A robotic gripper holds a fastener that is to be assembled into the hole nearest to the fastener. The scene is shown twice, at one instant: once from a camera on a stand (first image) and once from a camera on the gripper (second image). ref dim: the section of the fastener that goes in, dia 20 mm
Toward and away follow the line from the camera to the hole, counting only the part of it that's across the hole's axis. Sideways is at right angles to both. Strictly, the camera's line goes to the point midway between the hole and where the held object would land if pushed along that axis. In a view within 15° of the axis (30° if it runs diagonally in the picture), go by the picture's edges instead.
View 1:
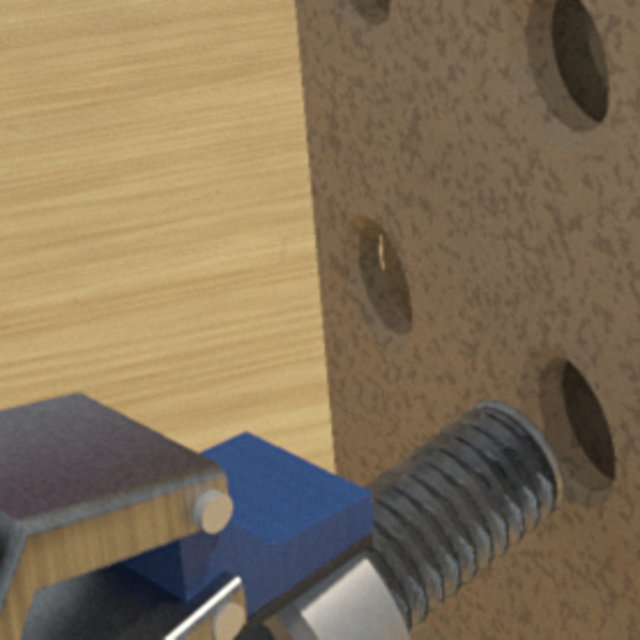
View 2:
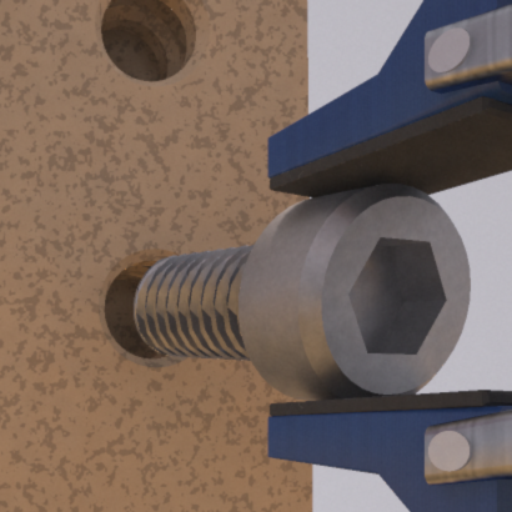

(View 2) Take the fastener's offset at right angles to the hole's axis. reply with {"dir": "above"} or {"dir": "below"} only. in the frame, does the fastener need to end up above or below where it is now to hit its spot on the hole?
{"dir": "above"}
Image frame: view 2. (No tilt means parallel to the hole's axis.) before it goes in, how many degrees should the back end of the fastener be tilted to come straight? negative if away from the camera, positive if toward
+8°
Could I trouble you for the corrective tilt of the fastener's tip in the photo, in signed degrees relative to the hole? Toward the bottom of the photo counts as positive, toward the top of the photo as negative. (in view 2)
+13°
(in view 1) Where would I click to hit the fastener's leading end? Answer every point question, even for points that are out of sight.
(519,454)
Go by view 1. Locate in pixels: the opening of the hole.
(566,428)
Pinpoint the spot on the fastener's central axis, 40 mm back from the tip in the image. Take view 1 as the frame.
(316,612)
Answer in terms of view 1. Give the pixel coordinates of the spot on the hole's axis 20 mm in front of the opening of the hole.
(452,472)
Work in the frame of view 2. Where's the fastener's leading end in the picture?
(173,306)
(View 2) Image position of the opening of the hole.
(155,308)
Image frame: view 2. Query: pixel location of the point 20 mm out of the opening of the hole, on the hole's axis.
(200,288)
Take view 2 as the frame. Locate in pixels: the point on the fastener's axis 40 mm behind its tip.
(339,299)
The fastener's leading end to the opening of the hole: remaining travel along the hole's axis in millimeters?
8.5 mm
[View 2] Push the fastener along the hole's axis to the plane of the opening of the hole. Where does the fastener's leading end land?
(156,314)
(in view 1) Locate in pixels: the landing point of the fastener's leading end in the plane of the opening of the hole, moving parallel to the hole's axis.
(566,436)
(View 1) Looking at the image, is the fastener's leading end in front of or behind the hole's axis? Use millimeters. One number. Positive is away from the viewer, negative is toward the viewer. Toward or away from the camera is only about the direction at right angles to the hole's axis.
0.8
